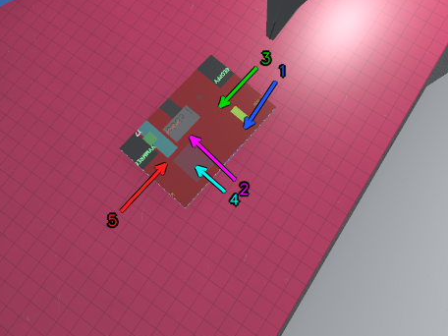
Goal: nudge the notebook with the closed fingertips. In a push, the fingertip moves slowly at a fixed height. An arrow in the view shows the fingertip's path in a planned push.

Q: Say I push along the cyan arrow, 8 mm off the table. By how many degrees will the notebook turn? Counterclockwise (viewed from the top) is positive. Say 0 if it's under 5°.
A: -11
